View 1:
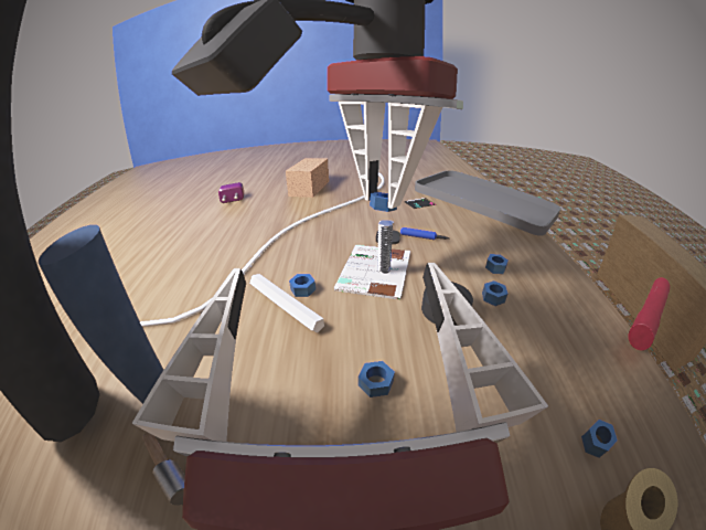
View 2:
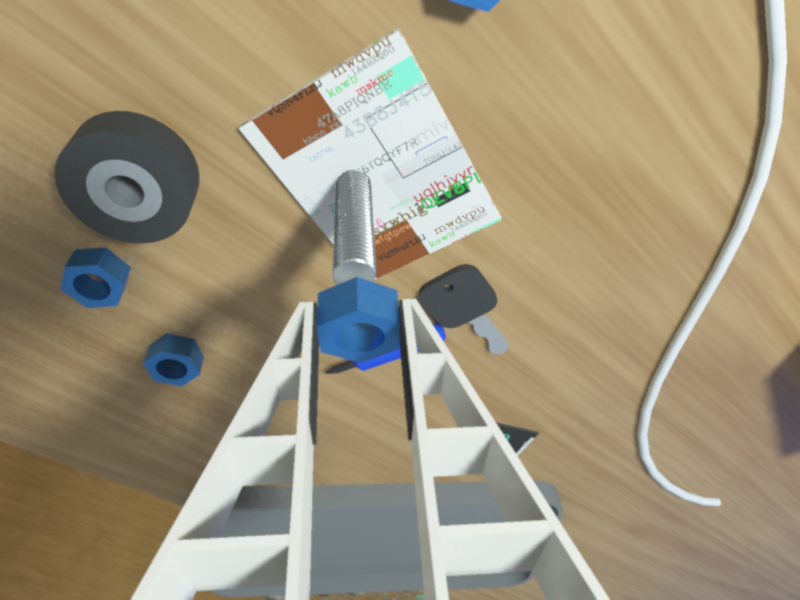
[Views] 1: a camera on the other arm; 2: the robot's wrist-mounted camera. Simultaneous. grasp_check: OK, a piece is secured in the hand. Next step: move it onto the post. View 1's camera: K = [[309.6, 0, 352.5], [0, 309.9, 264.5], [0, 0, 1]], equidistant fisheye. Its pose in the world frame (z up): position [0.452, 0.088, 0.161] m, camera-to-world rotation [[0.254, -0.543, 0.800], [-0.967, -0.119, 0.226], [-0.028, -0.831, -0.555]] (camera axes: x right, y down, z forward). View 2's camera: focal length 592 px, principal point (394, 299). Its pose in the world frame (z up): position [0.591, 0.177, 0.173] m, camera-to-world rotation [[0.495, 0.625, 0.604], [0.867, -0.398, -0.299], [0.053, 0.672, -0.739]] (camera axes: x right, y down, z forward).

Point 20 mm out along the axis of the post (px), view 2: (354, 329)
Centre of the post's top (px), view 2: (354, 276)
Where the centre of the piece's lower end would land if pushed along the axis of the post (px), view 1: (382, 223)

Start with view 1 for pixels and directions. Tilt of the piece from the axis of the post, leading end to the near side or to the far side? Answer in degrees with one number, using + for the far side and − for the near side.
-8
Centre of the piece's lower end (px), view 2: (358, 304)

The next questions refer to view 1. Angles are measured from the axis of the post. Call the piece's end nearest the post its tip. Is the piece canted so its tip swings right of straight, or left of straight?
Left

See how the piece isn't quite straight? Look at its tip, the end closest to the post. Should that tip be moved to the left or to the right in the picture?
Right
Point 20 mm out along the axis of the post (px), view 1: (386, 200)
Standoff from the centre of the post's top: 14 mm
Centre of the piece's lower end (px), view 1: (383, 207)
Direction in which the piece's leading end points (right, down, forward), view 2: [-0.05, -0.79, 0.62]
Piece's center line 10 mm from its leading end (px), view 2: (359, 337)
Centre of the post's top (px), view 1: (385, 222)
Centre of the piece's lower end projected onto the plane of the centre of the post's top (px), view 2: (358, 269)

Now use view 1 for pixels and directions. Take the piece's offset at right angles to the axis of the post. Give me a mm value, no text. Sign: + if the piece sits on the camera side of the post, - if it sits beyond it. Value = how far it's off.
1

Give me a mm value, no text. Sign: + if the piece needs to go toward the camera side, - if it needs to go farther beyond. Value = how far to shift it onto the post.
-1
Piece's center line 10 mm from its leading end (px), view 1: (384, 195)
